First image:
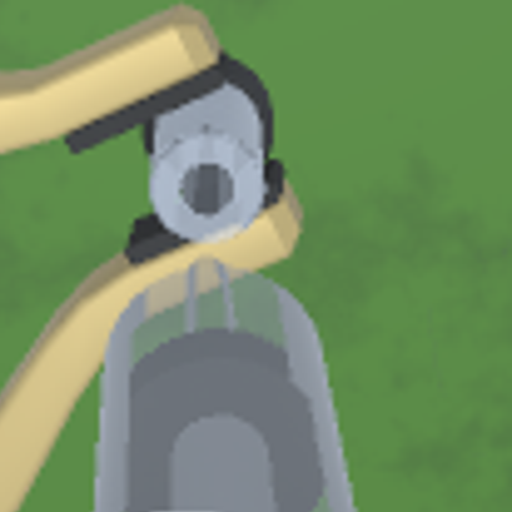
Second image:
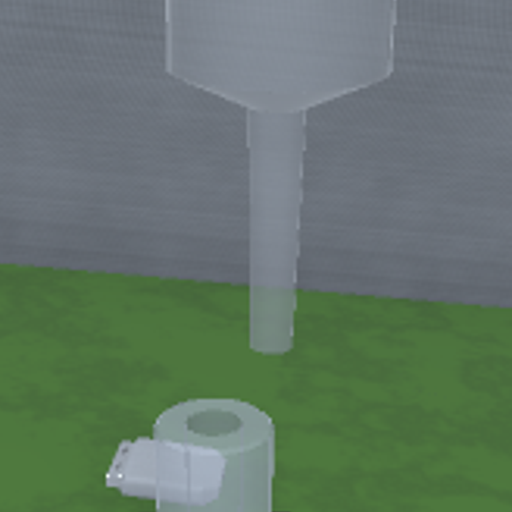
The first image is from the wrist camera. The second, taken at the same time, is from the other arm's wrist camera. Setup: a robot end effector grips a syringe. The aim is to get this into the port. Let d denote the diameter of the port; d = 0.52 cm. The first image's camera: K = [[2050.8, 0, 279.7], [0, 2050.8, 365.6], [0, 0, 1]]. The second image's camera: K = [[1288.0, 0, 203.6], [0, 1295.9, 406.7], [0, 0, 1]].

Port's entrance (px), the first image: (207, 189)
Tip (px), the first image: (207, 275)
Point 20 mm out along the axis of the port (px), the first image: (206, 254)
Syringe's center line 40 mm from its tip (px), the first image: (219, 449)
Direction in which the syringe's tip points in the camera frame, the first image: [-0.05, -0.36, 0.93]
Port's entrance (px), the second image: (213, 422)
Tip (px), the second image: (271, 345)
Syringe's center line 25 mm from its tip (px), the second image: (278, 52)
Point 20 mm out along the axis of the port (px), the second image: (212, 214)
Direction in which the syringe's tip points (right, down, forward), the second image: [0.00, 0.90, 0.43]
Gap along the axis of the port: 0.88 cm
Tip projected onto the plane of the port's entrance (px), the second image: (269, 434)
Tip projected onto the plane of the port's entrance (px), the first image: (207, 246)
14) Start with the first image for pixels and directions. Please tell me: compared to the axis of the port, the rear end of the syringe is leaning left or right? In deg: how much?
Right, 1°
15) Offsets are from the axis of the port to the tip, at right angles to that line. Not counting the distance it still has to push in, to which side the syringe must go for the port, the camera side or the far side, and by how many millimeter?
To the camera side, 5.6 mm.
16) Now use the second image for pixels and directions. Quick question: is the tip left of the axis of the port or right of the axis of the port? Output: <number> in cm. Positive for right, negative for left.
0.51
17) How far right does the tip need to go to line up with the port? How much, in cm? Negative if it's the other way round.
-0.51
